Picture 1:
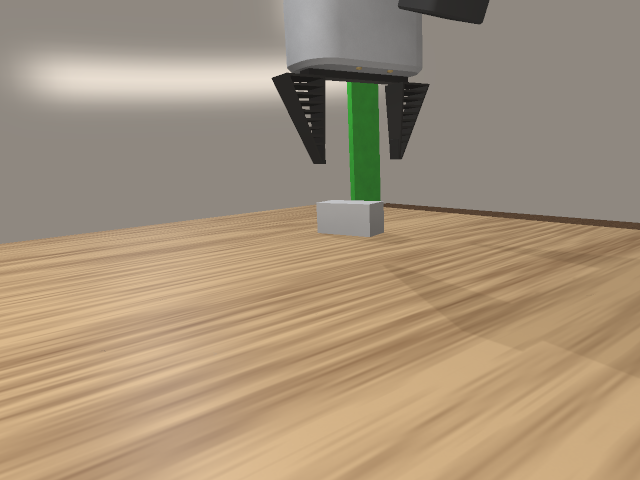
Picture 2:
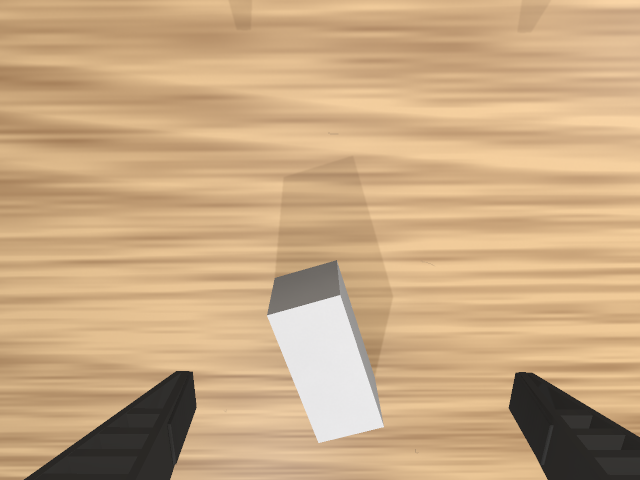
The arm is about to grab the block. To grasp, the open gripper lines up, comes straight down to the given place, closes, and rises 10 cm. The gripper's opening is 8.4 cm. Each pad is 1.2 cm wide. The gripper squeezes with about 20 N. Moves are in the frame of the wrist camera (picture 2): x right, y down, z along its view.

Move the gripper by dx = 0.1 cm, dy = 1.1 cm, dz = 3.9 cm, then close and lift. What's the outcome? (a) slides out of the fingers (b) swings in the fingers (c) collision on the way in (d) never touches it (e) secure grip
d

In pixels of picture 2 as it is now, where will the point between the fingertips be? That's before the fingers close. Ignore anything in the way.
[349, 384]

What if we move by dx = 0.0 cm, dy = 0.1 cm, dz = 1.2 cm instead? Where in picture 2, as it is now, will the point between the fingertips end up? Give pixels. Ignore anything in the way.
[352, 380]

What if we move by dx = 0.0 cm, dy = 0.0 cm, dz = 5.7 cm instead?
[342, 341]

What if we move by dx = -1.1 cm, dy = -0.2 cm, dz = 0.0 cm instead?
[313, 384]

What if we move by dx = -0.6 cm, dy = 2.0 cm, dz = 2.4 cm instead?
[330, 426]
